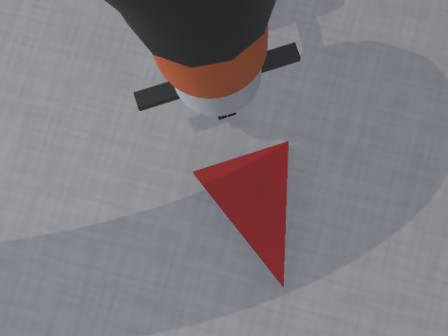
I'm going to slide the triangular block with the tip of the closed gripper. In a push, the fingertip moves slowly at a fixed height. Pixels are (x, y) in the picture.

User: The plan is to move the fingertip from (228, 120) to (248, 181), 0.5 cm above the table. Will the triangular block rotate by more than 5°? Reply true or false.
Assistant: false
